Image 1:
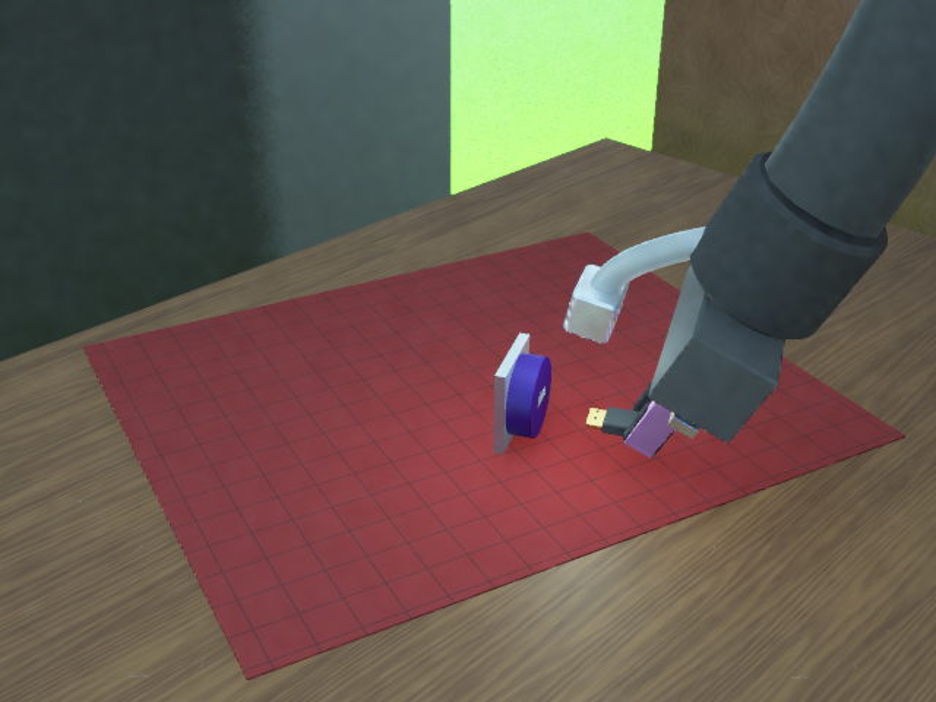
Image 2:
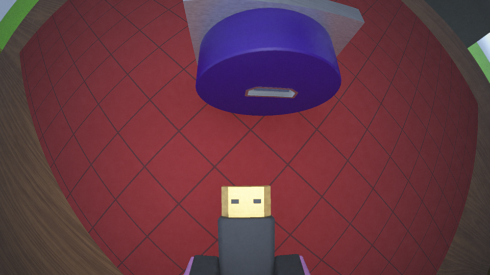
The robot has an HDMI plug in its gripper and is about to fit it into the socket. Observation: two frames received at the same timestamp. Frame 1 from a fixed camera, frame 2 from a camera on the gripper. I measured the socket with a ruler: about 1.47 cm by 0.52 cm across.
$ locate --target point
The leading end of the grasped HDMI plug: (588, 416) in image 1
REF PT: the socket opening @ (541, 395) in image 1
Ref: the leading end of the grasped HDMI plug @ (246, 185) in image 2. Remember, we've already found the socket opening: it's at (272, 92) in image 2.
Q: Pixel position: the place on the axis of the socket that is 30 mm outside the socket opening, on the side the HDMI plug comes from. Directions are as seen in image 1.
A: (595, 405)
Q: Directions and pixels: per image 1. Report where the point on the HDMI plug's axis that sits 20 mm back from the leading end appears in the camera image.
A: (625, 423)
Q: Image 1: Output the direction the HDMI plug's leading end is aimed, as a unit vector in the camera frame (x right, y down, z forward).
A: [-0.95, -0.16, 0.27]
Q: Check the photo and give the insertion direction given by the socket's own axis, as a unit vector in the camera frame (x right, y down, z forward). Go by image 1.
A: [-0.95, -0.16, 0.27]
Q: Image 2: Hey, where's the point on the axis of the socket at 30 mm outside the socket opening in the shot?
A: (276, 192)
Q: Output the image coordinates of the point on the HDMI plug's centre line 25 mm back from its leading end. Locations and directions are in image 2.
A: (246, 266)
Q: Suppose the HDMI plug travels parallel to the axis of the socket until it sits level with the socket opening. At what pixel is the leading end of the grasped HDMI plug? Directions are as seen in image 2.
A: (245, 94)
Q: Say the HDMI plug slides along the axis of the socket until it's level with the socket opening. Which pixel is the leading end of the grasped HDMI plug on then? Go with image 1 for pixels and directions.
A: (537, 407)
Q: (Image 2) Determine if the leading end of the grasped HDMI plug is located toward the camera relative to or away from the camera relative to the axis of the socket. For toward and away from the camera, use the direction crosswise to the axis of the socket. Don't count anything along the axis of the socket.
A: away
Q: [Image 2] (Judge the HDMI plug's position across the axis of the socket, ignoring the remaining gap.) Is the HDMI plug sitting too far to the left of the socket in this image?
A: Yes
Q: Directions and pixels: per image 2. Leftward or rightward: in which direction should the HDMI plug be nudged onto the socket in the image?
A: Rightward
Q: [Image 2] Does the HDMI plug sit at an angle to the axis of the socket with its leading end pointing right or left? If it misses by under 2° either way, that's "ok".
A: ok
